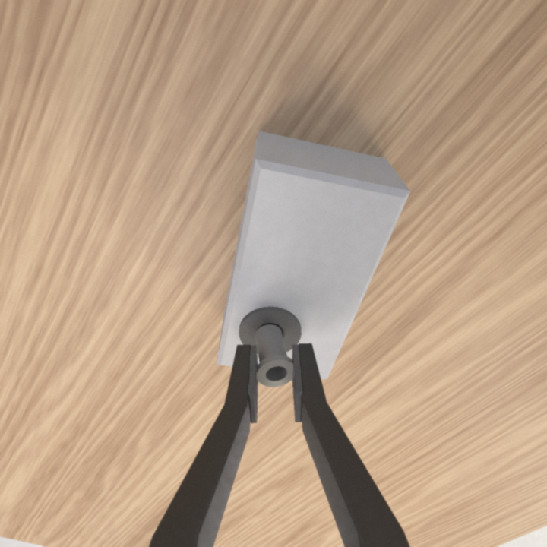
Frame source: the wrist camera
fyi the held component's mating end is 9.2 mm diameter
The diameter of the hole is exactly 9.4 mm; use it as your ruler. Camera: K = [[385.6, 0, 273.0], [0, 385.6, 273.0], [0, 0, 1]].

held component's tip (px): x=268, y=334
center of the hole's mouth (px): x=270, y=333
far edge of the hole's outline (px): x=270, y=343
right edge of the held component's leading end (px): x=281, y=333
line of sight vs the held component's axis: 45°
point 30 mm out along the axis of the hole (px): x=270, y=406
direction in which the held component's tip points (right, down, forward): [-0.16, -0.57, 0.80]
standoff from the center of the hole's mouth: 2.4 mm
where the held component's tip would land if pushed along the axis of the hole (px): x=268, y=329
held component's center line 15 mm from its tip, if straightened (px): x=268, y=368
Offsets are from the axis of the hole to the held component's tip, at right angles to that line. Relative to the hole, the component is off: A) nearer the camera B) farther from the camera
A
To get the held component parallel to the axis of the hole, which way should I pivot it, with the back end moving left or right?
left
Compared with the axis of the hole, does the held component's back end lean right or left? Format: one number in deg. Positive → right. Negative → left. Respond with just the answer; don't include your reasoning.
9
